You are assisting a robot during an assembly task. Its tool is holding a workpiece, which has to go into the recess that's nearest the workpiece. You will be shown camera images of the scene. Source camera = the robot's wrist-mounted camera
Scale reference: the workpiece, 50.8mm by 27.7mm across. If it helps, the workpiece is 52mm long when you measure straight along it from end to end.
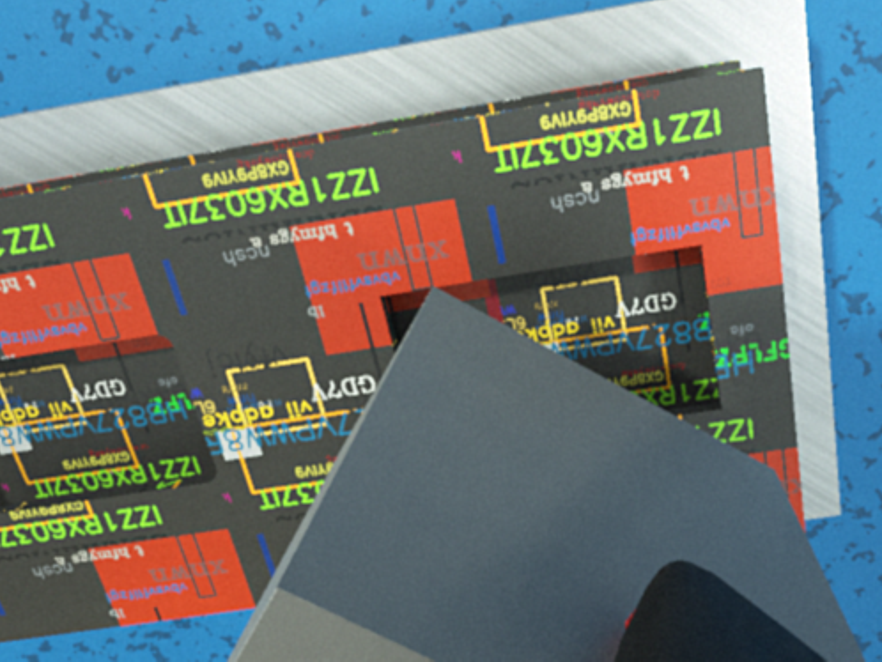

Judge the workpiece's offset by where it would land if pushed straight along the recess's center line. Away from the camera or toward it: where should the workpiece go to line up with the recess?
Toward it
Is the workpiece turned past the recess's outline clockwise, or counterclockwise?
clockwise
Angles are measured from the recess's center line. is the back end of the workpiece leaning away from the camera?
no
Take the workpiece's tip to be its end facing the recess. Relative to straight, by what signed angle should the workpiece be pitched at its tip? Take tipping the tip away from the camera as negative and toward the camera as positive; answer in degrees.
+2°
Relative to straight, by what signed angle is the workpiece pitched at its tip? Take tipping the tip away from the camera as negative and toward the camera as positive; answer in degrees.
-2°
